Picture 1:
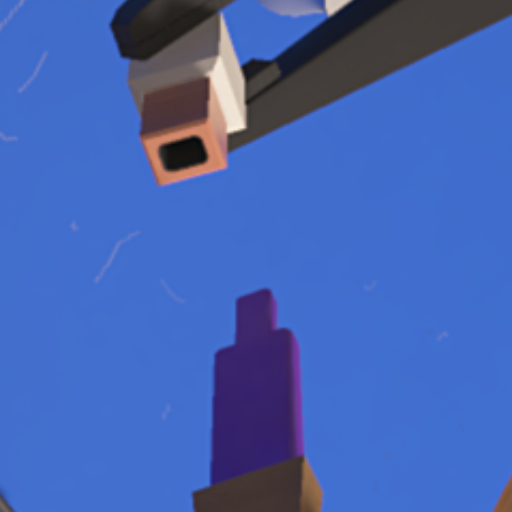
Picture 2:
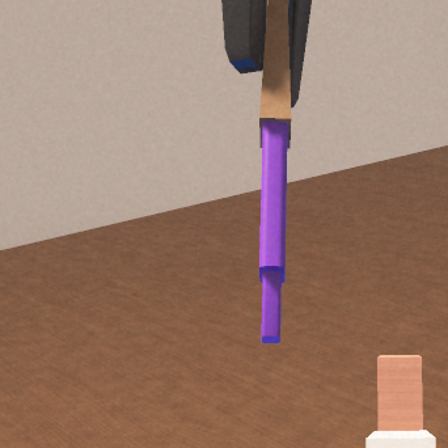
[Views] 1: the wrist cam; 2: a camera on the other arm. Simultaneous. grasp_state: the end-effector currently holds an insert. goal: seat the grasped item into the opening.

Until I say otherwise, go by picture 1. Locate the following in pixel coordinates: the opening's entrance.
(182, 154)
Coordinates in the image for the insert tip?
(256, 301)
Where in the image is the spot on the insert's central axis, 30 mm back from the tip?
(257, 486)
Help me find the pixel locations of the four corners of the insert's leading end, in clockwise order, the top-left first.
(234, 298), (269, 285), (278, 304), (243, 317)
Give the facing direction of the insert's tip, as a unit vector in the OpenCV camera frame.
[0.01, -0.48, 0.88]
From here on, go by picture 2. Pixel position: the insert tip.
(270, 339)
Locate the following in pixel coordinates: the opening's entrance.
(399, 359)
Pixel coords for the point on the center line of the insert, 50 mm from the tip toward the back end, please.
(277, 18)
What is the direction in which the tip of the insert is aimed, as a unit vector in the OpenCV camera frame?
[0.02, 0.94, -0.34]
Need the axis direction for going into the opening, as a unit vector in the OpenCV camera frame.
[0.01, 0.94, -0.33]
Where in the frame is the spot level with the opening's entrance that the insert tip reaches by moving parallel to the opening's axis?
(270, 357)
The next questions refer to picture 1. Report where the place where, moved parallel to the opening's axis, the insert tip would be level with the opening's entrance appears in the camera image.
(256, 288)
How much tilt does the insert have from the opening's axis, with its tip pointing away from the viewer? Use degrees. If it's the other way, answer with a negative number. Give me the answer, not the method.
-0.5
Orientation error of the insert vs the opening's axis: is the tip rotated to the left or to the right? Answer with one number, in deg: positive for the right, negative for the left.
0.3
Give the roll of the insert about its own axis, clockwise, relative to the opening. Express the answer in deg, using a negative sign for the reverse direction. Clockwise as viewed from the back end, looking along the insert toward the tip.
-5.7
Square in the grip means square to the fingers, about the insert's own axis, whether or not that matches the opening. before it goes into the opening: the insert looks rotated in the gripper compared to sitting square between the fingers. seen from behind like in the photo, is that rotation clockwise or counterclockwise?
counterclockwise
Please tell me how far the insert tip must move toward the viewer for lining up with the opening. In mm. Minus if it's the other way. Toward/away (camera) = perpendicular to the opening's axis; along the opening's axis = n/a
15.8
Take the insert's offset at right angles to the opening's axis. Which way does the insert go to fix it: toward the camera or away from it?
Toward the camera, 15.8 mm.
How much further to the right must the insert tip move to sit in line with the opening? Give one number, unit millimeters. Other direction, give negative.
-7.8
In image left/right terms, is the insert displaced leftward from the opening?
No
